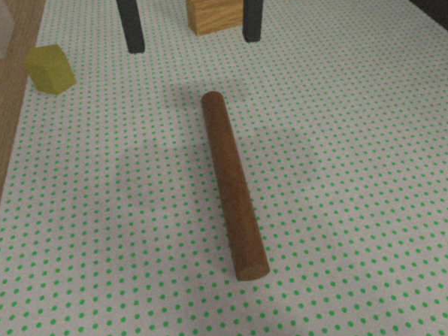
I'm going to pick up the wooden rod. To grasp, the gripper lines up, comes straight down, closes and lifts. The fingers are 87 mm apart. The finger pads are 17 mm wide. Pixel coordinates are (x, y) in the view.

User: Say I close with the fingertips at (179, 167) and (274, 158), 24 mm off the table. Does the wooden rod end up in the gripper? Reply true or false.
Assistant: false
